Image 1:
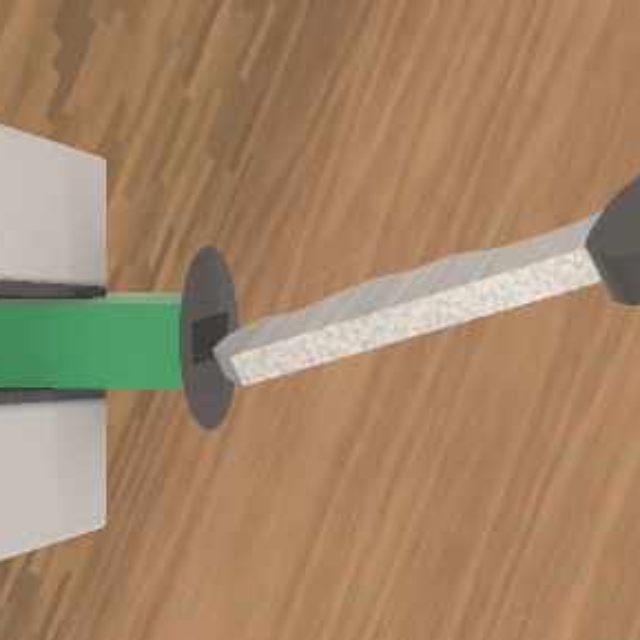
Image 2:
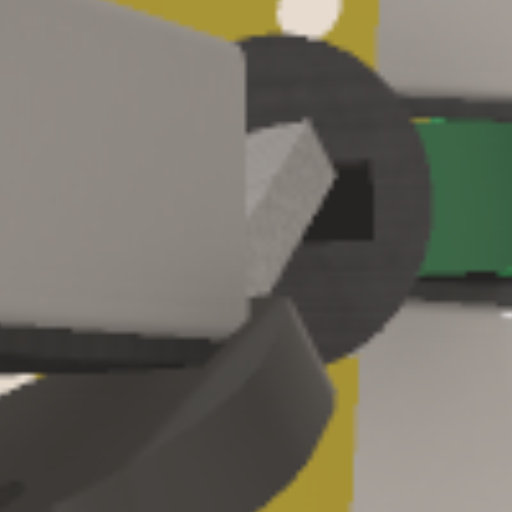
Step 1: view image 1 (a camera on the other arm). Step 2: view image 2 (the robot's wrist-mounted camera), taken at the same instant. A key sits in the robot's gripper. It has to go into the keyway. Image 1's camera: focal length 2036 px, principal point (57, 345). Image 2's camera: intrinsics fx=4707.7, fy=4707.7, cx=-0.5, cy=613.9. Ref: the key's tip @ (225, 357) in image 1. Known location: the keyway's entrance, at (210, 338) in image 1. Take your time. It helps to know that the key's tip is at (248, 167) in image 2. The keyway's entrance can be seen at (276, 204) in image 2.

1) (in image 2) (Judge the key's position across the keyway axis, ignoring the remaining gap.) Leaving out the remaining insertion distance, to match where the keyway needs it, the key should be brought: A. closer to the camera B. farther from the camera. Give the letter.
A

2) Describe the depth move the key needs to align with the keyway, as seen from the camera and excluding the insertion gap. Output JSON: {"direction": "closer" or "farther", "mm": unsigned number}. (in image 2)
{"direction": "closer", "mm": 0.8}

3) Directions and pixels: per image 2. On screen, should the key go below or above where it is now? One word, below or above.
below

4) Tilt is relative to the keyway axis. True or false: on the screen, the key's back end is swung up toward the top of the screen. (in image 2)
False

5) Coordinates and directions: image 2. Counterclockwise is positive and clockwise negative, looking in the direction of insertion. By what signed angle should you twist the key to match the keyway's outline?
-20°

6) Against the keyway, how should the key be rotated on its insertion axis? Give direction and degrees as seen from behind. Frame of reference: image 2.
Clockwise 20°

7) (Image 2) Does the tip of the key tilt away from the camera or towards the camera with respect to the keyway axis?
Away

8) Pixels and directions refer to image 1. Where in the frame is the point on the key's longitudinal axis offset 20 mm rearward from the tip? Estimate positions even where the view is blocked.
(456, 286)

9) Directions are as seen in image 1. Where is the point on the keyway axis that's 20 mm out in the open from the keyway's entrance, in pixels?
(475, 336)

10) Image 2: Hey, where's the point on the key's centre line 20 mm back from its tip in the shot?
(156, 309)

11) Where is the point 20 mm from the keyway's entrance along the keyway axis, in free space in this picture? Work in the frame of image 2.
(51, 209)

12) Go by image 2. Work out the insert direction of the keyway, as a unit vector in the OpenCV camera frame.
[0.47, -0.09, 0.88]

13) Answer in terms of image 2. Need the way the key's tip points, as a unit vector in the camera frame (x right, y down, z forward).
[0.22, -0.35, 0.91]

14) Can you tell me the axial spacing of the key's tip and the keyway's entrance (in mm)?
0.9

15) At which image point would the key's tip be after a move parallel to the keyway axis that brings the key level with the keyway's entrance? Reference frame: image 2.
(258, 167)

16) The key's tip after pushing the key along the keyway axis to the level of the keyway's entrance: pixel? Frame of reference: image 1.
(214, 357)

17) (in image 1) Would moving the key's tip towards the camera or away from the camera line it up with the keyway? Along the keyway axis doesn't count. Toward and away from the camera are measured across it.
Towards

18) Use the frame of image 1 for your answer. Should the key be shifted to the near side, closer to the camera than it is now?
Yes

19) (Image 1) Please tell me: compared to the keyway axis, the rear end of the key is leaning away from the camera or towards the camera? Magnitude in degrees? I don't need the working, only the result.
16° towards

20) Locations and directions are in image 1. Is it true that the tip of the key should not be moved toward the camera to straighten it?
No
